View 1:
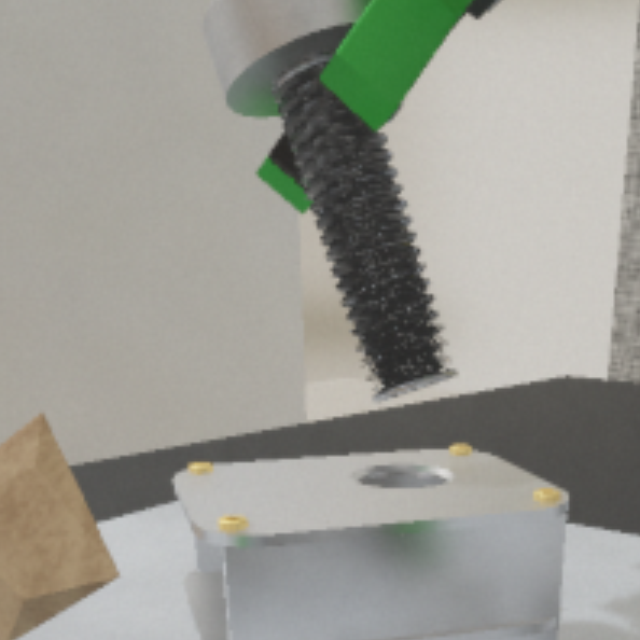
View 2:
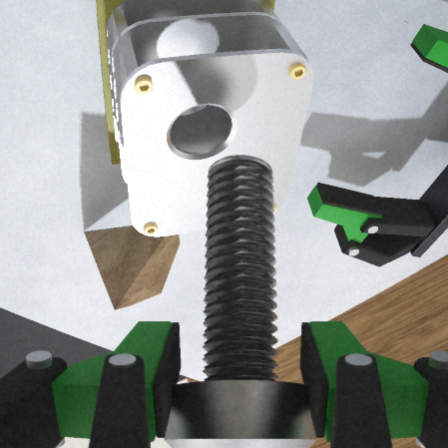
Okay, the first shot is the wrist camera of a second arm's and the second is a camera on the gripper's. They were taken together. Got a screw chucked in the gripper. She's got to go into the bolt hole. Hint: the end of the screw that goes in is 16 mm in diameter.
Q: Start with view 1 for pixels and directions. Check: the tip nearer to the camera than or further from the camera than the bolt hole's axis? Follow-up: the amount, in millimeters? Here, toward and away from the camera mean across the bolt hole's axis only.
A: 5 mm nearer
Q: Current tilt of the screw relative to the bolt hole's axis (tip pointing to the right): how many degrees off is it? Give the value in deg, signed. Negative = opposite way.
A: 18.4
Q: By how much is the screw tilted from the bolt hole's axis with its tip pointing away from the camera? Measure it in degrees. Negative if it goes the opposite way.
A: -9.6
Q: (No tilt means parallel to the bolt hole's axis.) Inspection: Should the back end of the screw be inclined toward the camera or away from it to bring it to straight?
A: The back end should be inclined 9.6° toward the camera.
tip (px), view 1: [416, 389]
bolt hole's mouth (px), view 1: [402, 475]
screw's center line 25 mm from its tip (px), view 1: [369, 241]
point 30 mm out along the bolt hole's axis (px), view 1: [403, 302]
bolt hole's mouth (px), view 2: [202, 132]
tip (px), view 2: [240, 171]
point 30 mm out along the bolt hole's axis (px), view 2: [234, 219]
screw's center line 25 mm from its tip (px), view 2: [240, 269]
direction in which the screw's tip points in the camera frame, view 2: [0.00, -0.93, 0.38]
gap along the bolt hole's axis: 16 mm
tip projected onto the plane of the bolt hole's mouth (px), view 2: [222, 128]
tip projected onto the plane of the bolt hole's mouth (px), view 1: [415, 482]
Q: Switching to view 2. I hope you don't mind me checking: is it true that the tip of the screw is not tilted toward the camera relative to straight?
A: No
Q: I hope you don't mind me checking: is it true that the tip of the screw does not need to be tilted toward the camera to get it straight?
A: Yes
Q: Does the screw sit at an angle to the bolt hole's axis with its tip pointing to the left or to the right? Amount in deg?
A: 18.6 deg right
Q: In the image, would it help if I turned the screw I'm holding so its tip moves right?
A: No
